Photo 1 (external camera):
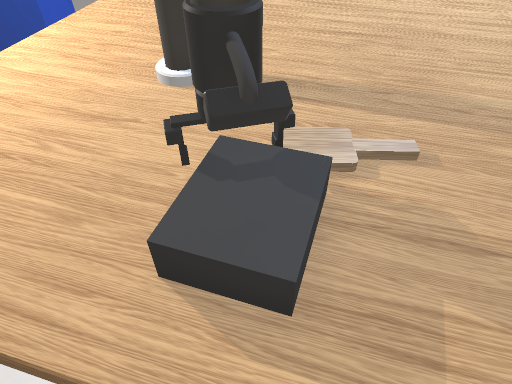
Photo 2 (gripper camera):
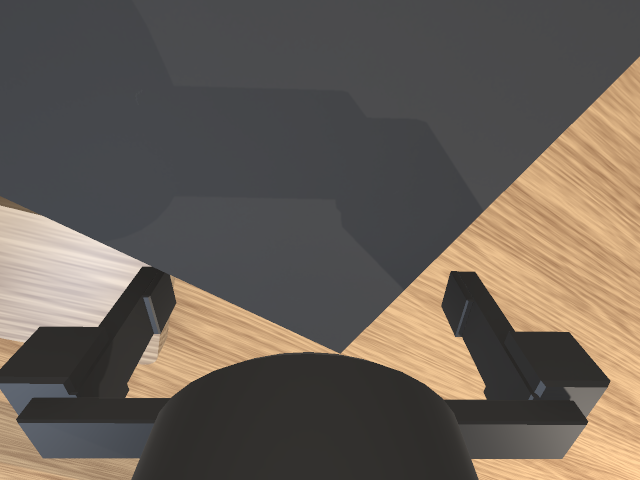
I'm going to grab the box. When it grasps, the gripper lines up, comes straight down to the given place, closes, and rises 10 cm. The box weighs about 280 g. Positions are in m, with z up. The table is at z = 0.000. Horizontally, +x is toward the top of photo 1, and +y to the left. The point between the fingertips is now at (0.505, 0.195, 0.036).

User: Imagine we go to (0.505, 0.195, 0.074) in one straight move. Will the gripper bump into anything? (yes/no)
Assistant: no
